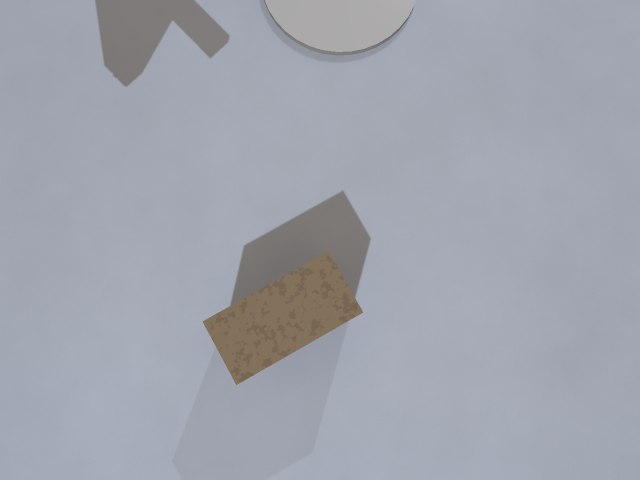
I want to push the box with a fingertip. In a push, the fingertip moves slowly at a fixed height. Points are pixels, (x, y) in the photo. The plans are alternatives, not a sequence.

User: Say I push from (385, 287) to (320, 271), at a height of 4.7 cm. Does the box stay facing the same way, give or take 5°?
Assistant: No

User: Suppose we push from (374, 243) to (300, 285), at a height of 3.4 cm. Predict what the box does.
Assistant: It slides, and turns counterclockwise by about 15° (seen from above).

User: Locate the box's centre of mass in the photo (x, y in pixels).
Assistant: (287, 312)

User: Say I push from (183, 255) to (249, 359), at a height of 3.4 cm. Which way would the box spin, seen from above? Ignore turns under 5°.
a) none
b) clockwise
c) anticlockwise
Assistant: c
